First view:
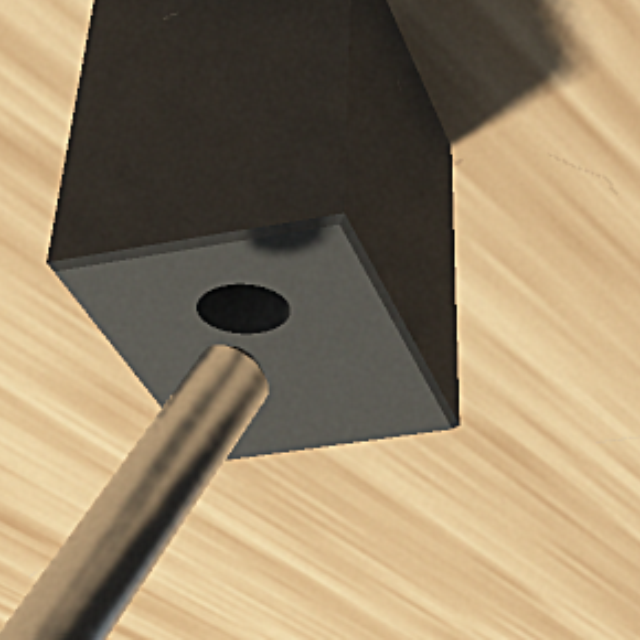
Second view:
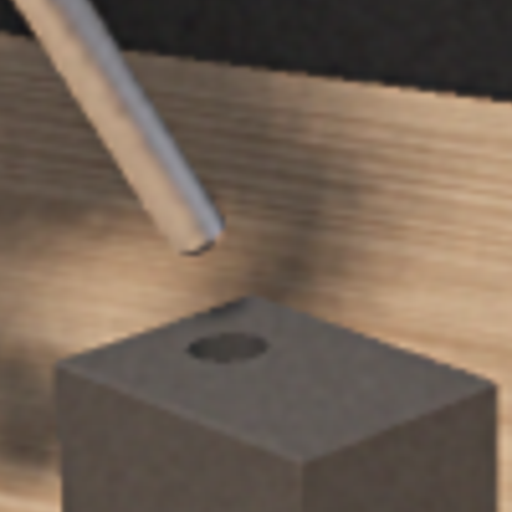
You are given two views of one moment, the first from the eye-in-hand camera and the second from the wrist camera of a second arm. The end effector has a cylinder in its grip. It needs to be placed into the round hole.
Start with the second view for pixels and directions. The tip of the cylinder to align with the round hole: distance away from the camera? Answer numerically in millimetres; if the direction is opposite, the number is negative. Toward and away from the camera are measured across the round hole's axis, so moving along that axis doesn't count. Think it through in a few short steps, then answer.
The second view: tip at (205, 245), round hole at (228, 347)
The first view: tip at (240, 365), round hole at (243, 309)
Let g be the gap along the axis, d the offset away from the second view's camera, and s the offset to the right in the second view
s ≈ -1.9 mm
In the second view it looks 11.2 mm out along the axis: 0.93 g + 0.37 d = 11.2
In the first view it looks 4.5 mm out along the axis: 0.86 g - 0.49 d + 0.15 s = 4.5
Solving: g = 9.4 mm, d = 6.7 mm
Answer: -6.7

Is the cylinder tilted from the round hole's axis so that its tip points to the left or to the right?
right

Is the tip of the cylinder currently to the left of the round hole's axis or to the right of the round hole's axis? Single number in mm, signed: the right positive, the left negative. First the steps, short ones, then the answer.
Tip at (205, 245), round hole at (228, 347)
Gap along the axis ≈ 9.4 mm
Pushed straight in, it lands at (208, 326)
Its miss has a component of 18.3 px to the left
Scale that way ≈ 9.42 px/mm
Offset = 18.3 / 9.42 = 1.9 mm
Answer: -1.9
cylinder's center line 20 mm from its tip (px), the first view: (107, 557)
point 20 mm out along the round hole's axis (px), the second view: (220, 171)
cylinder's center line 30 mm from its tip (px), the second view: (58, 10)
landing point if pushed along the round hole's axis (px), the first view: (248, 267)

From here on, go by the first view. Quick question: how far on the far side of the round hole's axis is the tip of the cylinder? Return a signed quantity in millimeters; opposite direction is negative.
-7.0

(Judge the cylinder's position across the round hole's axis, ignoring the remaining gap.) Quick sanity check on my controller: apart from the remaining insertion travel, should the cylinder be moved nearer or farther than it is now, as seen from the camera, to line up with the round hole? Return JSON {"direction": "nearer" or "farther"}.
{"direction": "farther"}
